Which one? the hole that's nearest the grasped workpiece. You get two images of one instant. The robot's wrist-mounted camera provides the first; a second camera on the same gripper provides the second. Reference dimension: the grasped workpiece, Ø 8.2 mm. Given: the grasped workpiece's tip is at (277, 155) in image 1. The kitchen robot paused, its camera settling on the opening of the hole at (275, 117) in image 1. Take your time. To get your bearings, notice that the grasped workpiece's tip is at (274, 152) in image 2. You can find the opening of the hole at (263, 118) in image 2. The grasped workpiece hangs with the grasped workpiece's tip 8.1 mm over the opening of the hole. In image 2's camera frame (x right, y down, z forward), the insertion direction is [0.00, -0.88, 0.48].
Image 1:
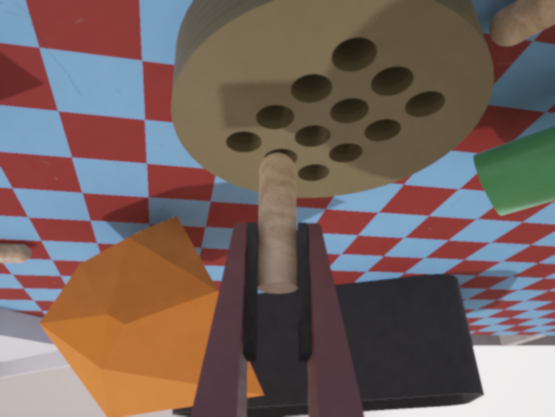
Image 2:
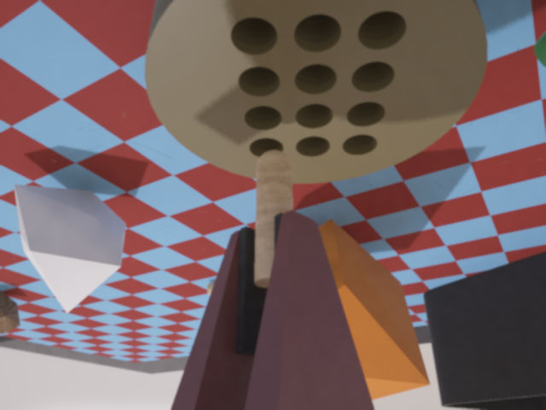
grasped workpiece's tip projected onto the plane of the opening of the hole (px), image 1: (276, 127)

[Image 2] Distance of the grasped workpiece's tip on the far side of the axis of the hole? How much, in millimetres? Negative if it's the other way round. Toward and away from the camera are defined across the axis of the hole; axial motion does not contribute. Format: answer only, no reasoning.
+2.5

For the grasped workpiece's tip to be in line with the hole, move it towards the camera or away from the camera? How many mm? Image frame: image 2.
2.5 mm towards

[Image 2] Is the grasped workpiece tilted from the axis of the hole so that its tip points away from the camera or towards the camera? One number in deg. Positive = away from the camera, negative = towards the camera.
-3

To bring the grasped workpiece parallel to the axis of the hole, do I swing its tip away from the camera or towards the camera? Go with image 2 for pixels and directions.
away
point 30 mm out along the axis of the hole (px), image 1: (281, 237)
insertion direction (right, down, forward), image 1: [-0.04, -0.89, 0.46]
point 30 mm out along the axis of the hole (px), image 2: (262, 234)
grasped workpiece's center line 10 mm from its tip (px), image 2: (274, 191)
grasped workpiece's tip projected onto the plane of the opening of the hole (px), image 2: (274, 125)

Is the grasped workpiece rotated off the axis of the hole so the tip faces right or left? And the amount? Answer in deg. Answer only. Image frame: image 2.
0 deg

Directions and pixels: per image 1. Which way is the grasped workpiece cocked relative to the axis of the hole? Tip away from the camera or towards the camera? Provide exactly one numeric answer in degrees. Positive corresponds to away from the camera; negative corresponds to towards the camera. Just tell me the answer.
-2

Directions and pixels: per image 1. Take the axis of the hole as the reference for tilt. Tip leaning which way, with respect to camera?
Toward the camera.
